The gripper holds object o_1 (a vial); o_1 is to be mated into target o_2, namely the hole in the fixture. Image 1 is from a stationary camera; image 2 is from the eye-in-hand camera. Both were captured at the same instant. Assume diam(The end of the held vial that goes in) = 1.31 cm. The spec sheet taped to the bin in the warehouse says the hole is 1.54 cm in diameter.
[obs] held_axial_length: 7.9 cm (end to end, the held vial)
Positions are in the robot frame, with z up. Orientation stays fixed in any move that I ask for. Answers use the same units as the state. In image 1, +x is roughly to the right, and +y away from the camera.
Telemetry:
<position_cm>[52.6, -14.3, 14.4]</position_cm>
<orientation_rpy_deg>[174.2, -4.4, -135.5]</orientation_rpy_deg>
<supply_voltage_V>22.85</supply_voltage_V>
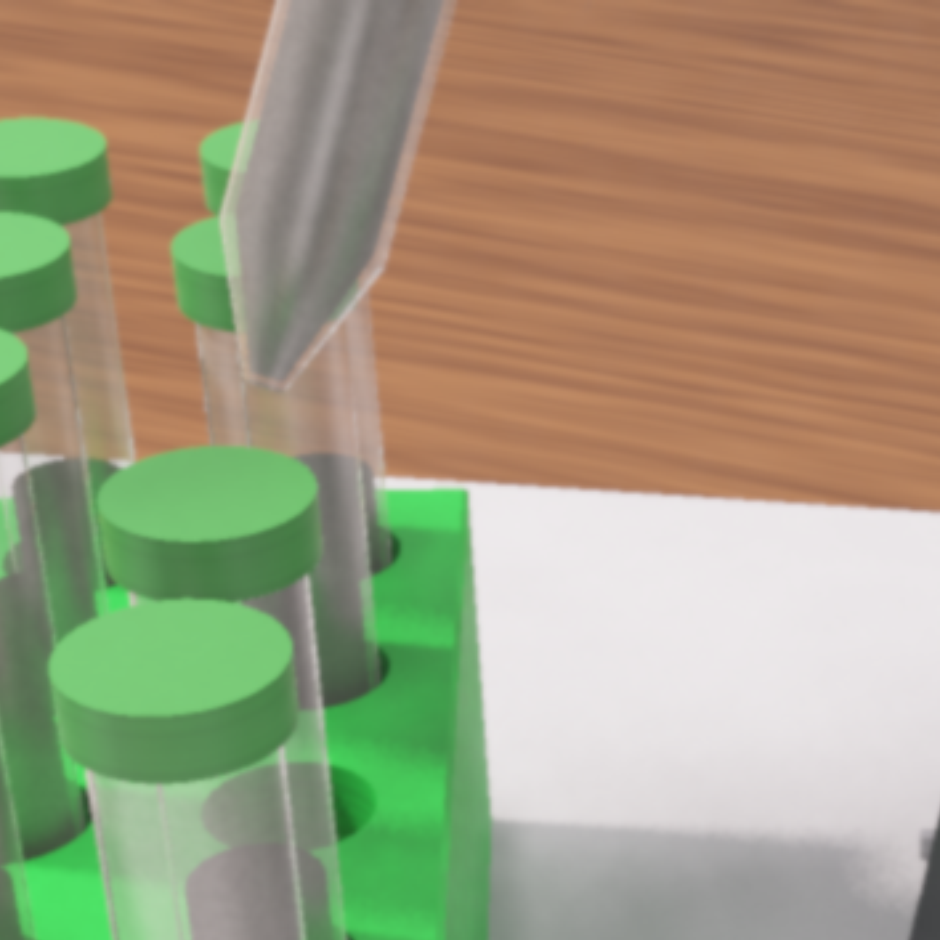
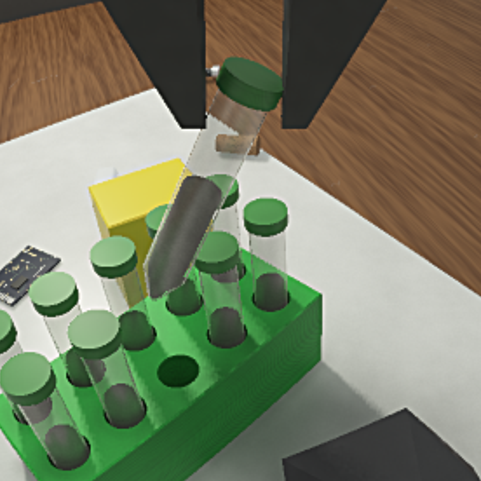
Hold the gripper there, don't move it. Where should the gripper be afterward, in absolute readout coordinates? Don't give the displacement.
[52.6, -14.3, 14.4]
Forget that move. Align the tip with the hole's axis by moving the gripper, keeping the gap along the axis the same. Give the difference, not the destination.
[-0.2, 0.3, 0.0]
